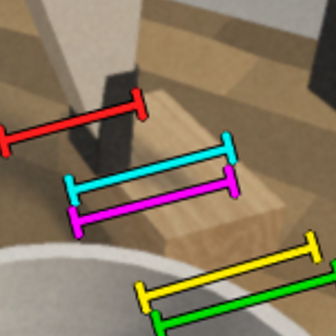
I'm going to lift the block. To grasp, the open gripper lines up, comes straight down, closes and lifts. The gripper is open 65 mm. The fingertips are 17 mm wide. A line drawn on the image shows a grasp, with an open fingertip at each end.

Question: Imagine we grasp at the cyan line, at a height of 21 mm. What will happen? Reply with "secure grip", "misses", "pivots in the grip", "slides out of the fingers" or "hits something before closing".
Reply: secure grip
